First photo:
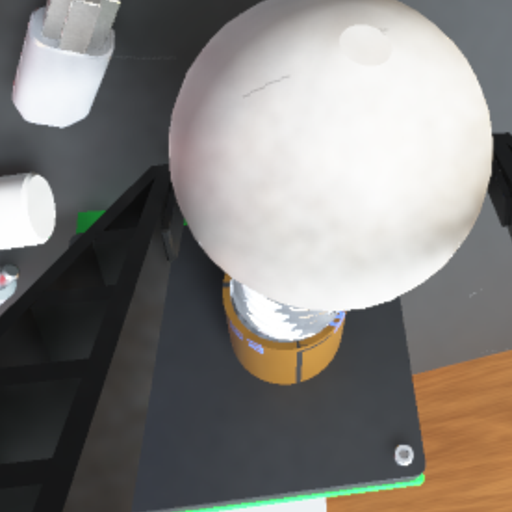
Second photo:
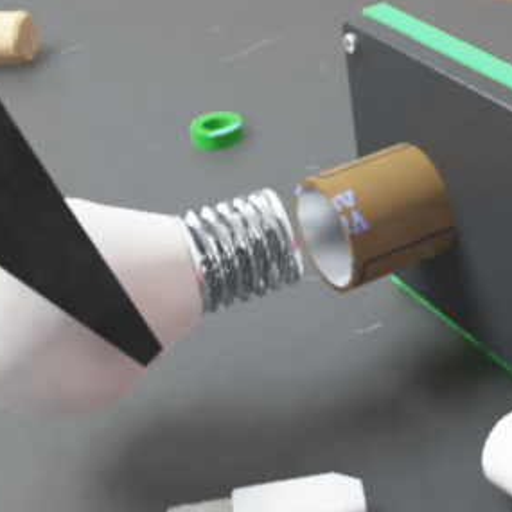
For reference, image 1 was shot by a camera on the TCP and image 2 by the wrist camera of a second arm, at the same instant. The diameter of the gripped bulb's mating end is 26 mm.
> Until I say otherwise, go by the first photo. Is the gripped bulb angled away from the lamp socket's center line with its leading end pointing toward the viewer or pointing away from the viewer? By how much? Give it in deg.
Toward, 1 degree
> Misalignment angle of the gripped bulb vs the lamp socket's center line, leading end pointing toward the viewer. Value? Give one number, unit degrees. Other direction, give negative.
1
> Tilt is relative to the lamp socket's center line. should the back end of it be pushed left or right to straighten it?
left
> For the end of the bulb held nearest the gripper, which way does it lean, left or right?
right
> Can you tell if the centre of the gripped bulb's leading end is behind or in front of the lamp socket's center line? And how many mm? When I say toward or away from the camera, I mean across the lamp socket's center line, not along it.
In front, 4.4 mm
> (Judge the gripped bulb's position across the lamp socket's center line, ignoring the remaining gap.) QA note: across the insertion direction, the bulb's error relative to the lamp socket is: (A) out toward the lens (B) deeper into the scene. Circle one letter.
A
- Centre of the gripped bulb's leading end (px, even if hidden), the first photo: (288, 287)
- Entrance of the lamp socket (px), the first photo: (286, 287)
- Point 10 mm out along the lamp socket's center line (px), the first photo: (286, 271)
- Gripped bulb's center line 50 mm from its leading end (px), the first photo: (325, 171)
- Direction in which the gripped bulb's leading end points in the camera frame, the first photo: [-0.23, 0.55, 0.80]
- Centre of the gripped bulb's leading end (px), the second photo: (283, 236)
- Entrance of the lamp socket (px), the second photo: (323, 236)
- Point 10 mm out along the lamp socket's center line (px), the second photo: (289, 249)
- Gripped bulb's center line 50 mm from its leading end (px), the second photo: (87, 298)
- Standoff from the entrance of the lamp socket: 11.1 mm
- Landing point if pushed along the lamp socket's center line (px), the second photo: (321, 221)
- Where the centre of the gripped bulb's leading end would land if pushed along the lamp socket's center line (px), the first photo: (288, 304)
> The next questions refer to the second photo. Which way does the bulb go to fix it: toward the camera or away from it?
Away from the camera, 2.3 mm.
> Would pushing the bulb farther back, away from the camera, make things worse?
No
